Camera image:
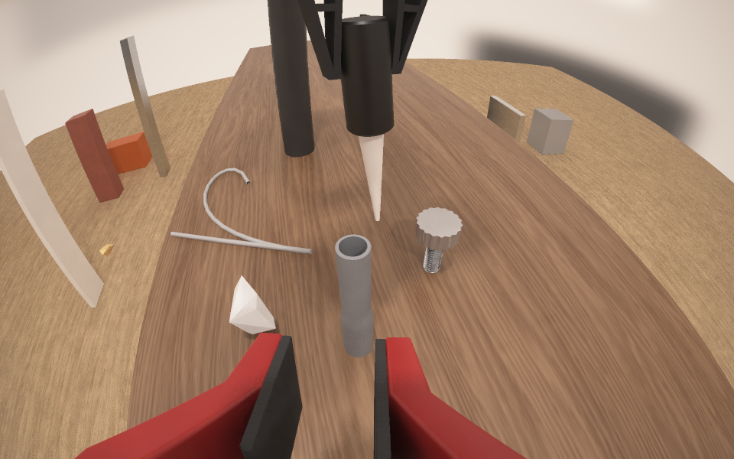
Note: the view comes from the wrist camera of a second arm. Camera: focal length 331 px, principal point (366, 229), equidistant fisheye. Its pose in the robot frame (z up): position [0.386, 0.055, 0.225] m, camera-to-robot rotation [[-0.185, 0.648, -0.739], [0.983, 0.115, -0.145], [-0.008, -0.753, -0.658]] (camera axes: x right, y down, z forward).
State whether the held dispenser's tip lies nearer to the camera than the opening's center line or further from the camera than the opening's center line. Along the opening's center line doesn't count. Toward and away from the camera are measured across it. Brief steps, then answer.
Tip at (377, 219), opening at (352, 246)
Gap along the axis ≈ 14.3 mm
Pushed straight in, it lands at (377, 240)
Its miss has a component of 5.3 px further from the camera
Scale that way ≈ 1.31 px/mm
Offset = 5.3 / 1.31 = 4.0 mm
So: further
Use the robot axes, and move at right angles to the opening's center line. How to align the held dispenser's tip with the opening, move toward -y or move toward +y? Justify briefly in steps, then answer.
Move to the right ≈ -12.8 mm, along [-0.20, 0.98, 0.00]
Move further from the camera ≈ -4.1 mm, along [-0.98, -0.20, 0.00]
y: -12.8 × 0.98 + -4.1 × -0.2 = -11.7 mm
So: -y
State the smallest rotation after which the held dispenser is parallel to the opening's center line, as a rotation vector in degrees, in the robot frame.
[-3, -2, 0]
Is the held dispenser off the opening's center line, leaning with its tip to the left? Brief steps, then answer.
Tip at (377, 219)
50 mm back along its center line: (370, 129)
If it were straight, that would be at (378, 127)
The difference has a component of 8.2 px to the left
At about 2.4 px/mm, that's 8.2 / 2.4 = 3.4 mm
Its tail end leans asin(3.4 / 50) = 4° that way, so its tip points to the right
So: no
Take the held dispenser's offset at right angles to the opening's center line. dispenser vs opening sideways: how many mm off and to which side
12.8 mm, right
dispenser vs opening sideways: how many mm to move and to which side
12.8 mm, left
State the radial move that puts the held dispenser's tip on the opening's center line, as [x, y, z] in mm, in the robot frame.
[6.6, -11.7, 0.0]
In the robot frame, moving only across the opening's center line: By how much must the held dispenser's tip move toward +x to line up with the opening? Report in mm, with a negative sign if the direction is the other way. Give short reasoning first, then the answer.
Move to the right ≈ -12.8 mm, along [-0.20, 0.98, 0.00]
Move further from the camera ≈ -4.1 mm, along [-0.98, -0.20, 0.00]
x: -12.8 × -0.2 + -4.1 × -0.98 = 6.6 mm
So: 6.6
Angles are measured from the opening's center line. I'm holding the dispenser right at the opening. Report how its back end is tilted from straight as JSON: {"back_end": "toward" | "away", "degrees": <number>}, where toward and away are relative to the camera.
{"back_end": "toward", "degrees": 2}
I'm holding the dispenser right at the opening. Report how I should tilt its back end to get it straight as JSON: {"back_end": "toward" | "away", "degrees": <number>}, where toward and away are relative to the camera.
{"back_end": "away", "degrees": 2}
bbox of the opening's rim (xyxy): [338, 236, 367, 256]
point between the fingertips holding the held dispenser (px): (362, 74)
